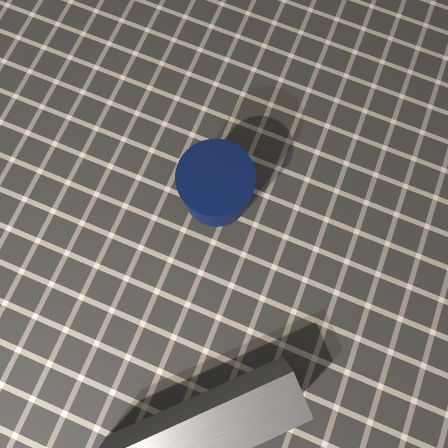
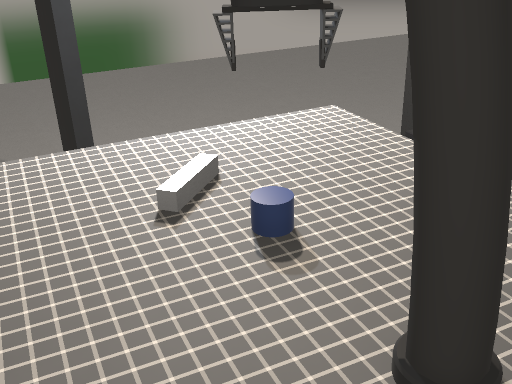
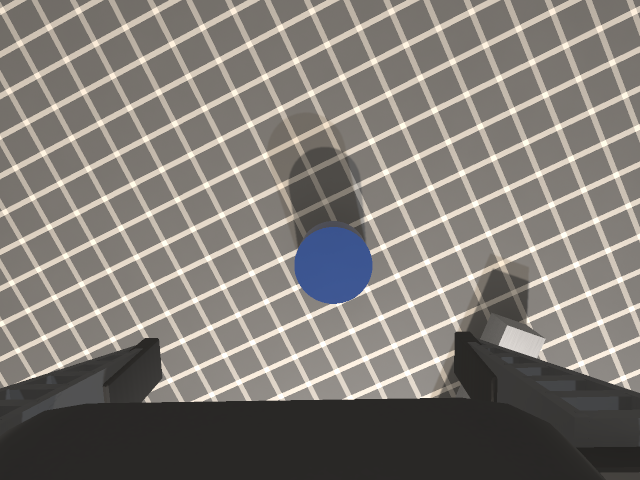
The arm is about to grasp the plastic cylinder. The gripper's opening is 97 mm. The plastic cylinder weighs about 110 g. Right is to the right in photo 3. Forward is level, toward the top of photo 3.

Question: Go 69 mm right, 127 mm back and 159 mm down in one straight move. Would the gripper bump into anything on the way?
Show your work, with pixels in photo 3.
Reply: Path of the gripper's tip: (306, 355) to (412, 431)
Height above the table: 212 mm to 53 mm
Nothing is in the way.
Answer: No.
